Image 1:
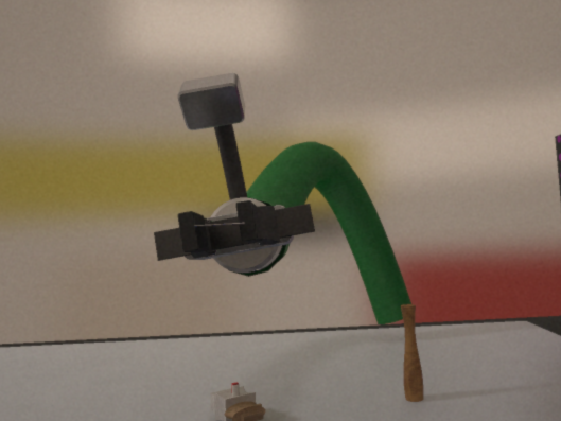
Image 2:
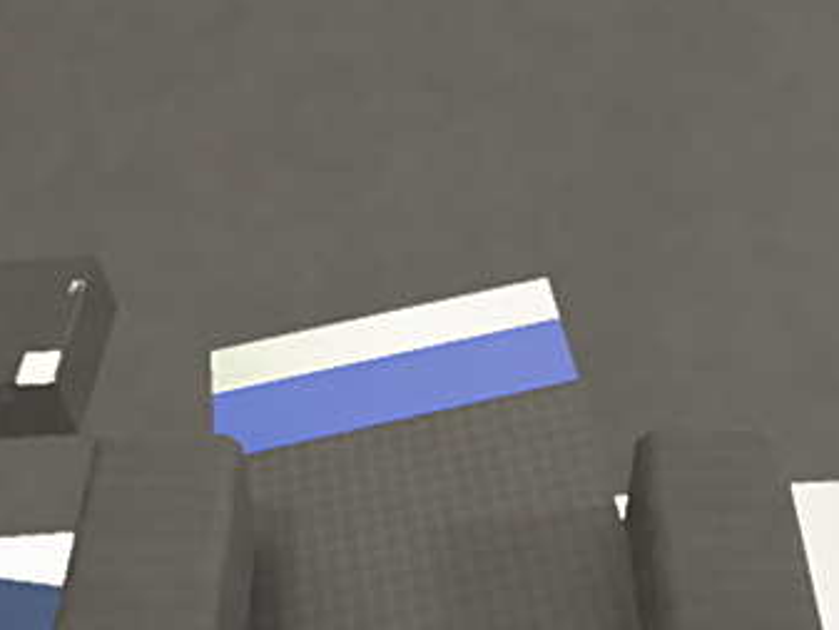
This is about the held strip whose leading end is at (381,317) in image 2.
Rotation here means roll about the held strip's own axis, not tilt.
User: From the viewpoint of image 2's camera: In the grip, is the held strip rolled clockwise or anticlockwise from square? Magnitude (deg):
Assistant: 7 degrees anticlockwise
